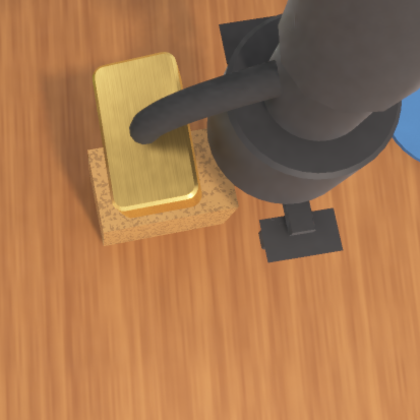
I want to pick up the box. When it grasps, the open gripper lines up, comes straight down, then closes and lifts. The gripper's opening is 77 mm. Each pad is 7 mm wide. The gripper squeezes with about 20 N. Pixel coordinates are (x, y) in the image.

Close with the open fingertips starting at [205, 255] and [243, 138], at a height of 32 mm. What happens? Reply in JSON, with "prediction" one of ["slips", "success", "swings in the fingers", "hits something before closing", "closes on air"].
{"prediction": "slips"}
